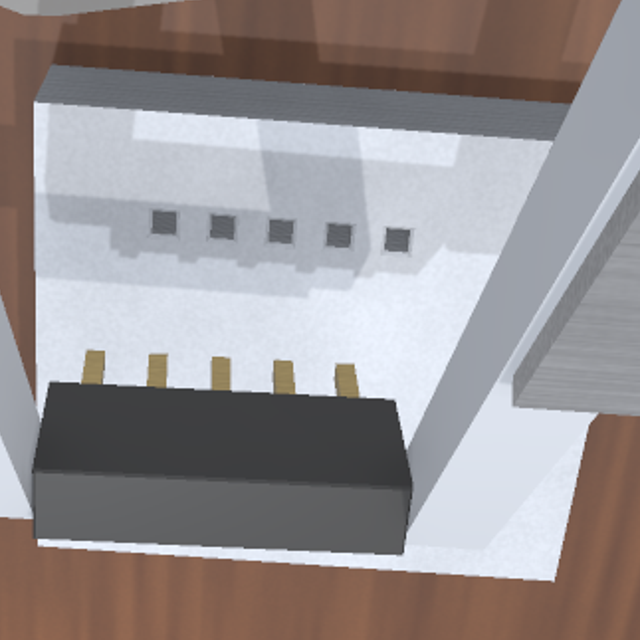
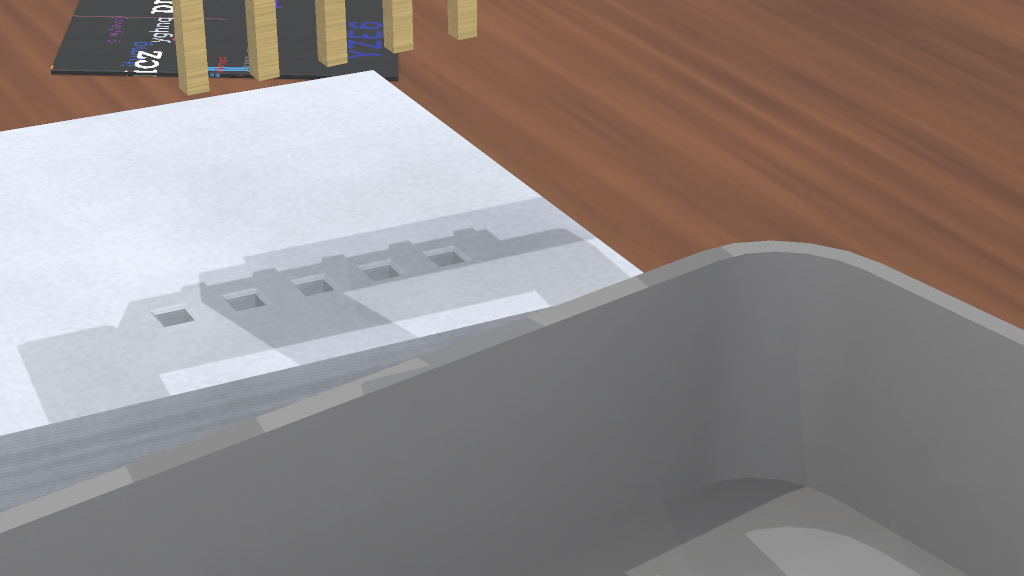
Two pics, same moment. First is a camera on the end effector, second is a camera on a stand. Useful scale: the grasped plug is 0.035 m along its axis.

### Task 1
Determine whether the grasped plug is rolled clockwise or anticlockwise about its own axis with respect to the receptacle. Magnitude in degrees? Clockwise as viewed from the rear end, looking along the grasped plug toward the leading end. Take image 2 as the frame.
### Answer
0 degrees
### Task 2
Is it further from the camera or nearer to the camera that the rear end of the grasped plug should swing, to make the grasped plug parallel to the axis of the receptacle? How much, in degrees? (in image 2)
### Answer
0 degrees
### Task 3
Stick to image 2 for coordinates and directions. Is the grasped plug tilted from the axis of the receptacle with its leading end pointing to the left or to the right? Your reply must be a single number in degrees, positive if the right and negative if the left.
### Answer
+2
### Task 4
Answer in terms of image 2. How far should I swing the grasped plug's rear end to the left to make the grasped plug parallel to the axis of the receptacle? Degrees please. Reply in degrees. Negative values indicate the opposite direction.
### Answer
-2
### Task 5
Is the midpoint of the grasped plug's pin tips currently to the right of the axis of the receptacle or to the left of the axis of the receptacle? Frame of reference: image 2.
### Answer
right
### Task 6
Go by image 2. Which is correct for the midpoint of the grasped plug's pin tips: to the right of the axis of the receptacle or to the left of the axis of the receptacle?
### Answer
right
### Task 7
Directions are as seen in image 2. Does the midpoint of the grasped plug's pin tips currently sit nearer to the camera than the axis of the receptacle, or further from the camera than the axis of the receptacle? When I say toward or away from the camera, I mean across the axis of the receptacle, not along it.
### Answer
further
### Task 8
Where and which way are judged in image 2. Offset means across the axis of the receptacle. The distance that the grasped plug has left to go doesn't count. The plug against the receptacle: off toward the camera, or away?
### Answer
away
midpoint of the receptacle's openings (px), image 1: (280, 233)
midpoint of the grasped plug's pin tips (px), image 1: (220, 365)
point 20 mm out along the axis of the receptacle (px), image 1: (280, 292)
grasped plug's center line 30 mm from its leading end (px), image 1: (221, 488)
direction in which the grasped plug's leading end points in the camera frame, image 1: [-0.02, -0.56, 0.83]
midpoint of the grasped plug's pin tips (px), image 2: (332, 61)
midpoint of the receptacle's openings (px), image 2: (315, 284)
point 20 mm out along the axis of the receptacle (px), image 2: (315, 111)
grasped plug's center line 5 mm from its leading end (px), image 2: (330, 17)
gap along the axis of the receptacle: 0.021 m
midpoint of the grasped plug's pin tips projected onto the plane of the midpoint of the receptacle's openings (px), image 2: (332, 234)
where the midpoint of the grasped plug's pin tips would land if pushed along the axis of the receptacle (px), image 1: (225, 299)
